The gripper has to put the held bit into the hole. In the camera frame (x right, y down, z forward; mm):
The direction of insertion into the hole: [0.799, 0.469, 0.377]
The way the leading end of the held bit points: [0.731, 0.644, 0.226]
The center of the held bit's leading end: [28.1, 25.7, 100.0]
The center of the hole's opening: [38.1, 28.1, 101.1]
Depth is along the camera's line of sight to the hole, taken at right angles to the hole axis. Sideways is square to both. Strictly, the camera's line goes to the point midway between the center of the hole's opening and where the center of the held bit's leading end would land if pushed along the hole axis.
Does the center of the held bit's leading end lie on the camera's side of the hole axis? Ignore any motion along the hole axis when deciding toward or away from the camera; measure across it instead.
no
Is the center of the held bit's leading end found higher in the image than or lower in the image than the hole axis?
lower
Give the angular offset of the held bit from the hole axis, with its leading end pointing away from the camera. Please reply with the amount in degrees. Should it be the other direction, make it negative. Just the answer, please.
-8
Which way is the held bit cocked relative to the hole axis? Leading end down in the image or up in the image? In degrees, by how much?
down, 11°
